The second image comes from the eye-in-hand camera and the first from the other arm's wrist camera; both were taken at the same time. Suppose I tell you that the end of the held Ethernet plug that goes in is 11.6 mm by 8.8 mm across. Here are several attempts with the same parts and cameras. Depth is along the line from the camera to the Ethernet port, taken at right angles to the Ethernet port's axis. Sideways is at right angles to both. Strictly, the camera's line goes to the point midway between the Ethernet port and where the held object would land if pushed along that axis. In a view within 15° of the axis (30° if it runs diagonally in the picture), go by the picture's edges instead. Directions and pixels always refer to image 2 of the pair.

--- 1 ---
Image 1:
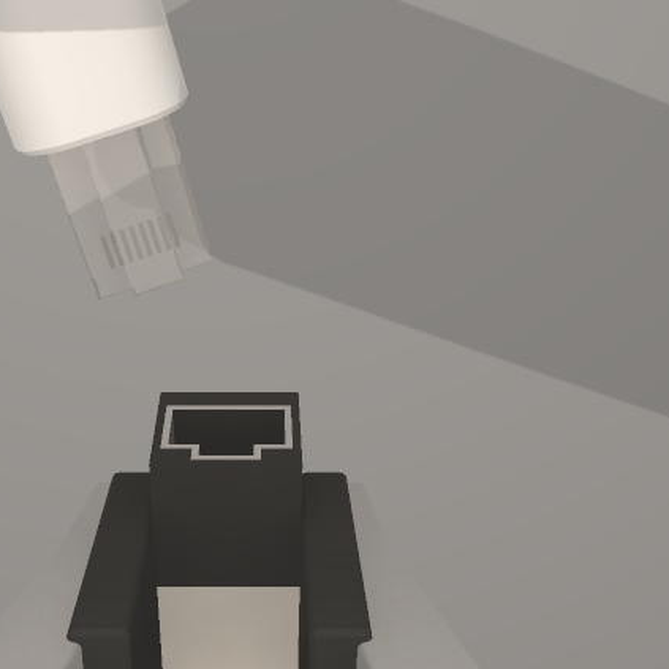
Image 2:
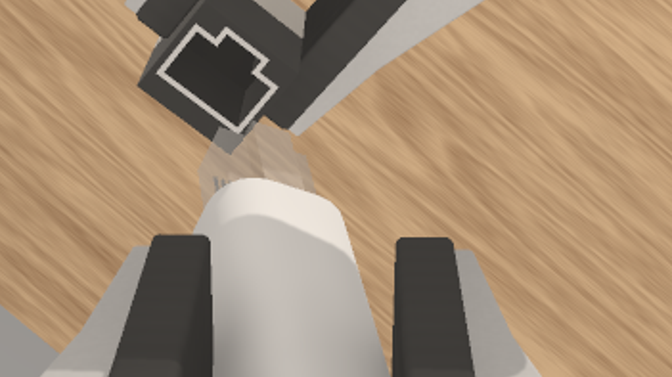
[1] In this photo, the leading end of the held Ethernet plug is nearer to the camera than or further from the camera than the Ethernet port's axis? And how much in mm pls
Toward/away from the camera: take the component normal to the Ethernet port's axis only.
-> 2.9 mm further
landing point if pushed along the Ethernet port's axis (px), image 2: [260, 111]
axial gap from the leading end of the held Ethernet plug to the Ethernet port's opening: 18.0 mm

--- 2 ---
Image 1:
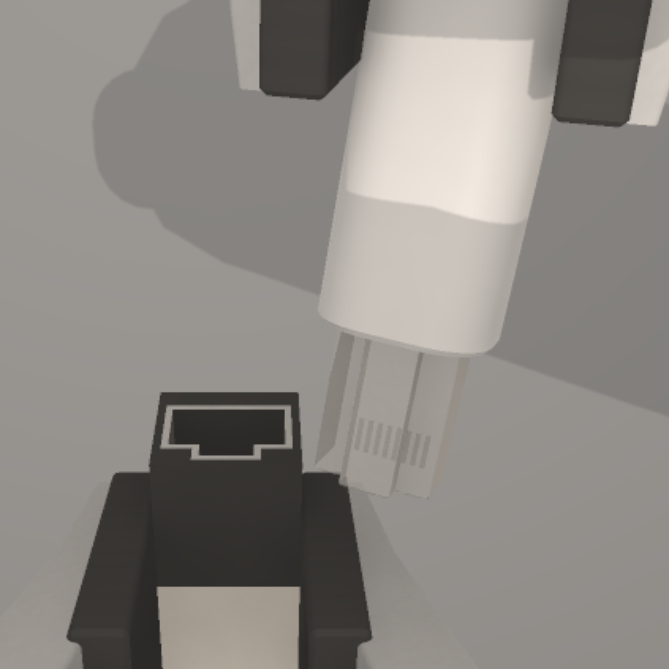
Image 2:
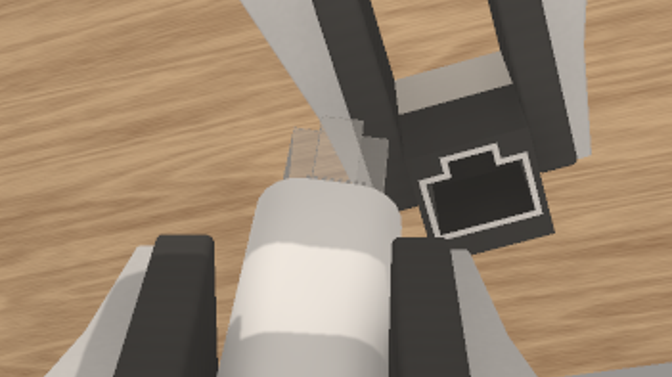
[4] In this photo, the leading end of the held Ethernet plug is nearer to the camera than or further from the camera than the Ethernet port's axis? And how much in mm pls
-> 8.8 mm nearer
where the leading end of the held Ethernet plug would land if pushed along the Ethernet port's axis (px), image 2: [339, 151]
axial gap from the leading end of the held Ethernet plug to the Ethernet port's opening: 1.2 mm

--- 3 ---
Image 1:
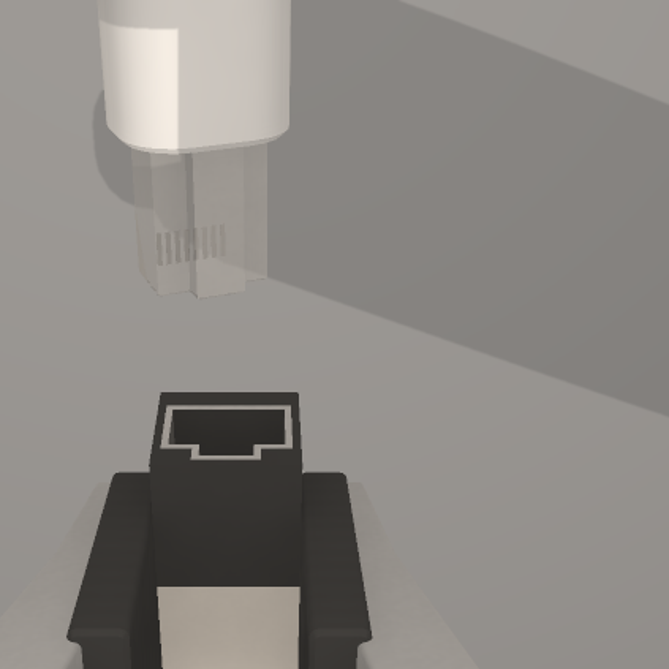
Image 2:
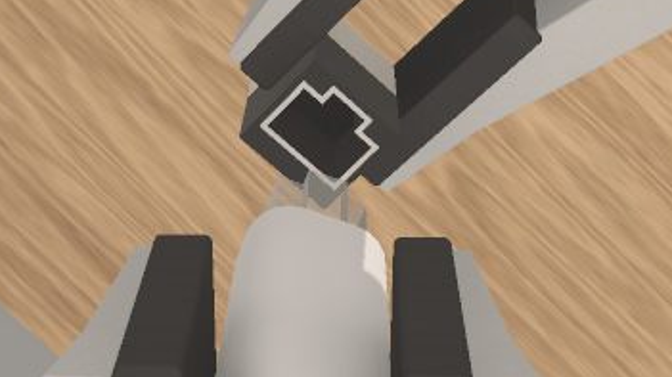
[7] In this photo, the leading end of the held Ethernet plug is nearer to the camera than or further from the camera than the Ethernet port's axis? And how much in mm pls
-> 4.0 mm further
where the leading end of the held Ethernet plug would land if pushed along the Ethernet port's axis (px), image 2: [316, 164]
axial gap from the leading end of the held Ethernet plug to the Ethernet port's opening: 16.0 mm

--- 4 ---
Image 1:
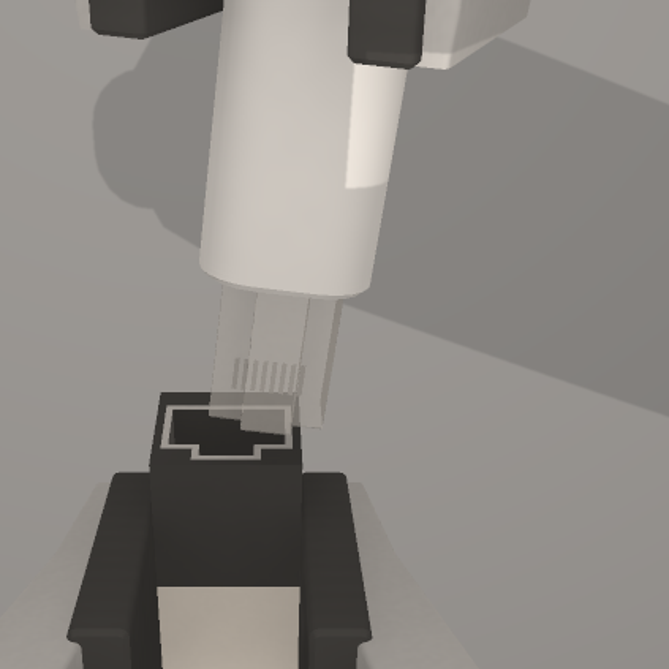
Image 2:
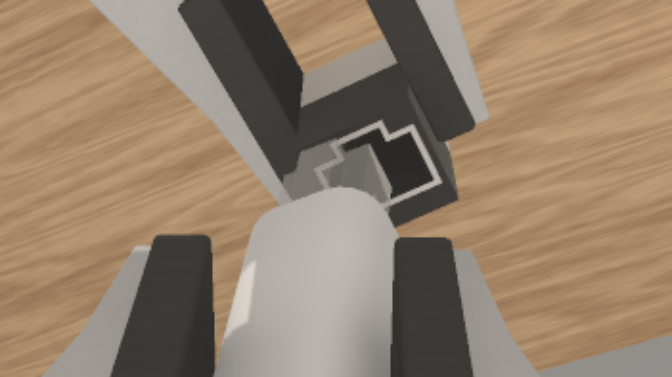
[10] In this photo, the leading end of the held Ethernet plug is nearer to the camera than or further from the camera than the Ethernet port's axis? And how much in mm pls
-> 1.1 mm nearer
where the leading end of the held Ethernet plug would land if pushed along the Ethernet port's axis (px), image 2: [338, 167]
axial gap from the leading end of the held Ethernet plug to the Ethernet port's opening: 3.9 mm

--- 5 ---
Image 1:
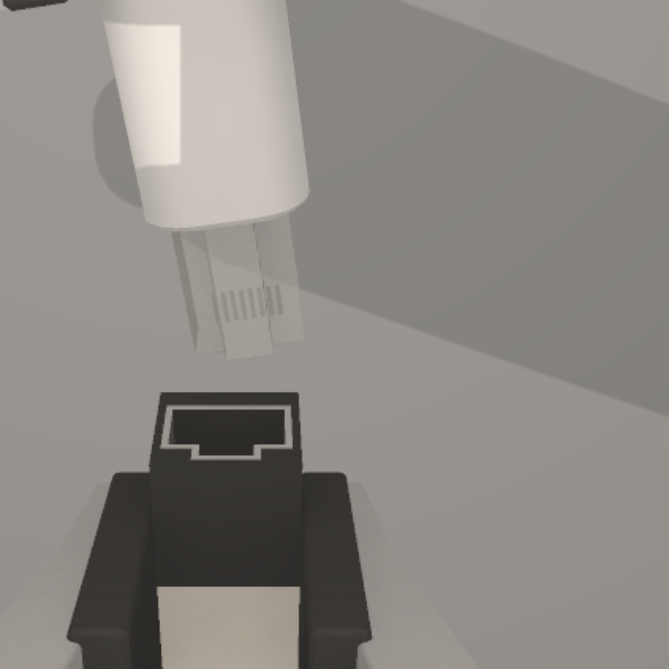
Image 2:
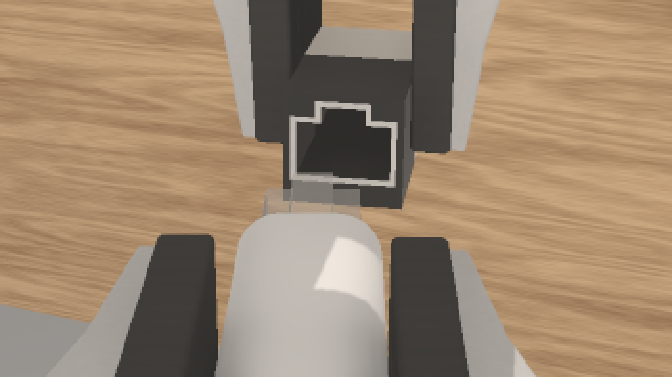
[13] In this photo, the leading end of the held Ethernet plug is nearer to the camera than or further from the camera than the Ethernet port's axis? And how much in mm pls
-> 5.7 mm further
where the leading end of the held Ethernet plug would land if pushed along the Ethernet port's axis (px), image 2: [324, 186]
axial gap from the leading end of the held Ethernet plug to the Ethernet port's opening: 8.3 mm
